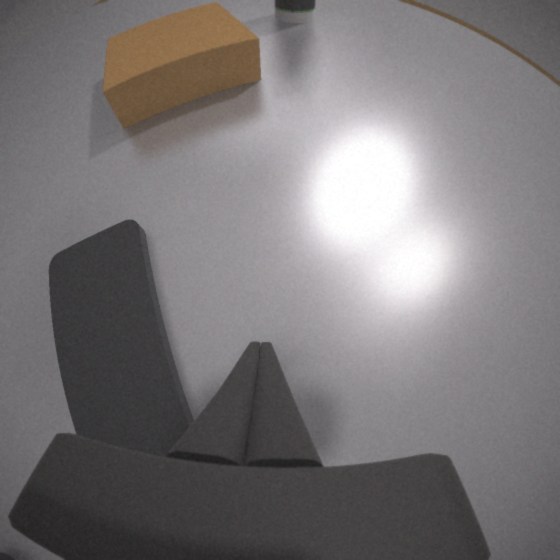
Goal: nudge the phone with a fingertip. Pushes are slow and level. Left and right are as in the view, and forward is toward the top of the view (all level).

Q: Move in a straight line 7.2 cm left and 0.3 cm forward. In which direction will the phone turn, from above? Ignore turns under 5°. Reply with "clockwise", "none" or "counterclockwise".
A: counterclockwise

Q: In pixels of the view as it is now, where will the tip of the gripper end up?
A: (127, 334)

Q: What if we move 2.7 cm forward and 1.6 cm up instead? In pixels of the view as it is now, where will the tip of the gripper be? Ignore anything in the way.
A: (259, 283)

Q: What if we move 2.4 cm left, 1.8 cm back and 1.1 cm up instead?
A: (204, 383)
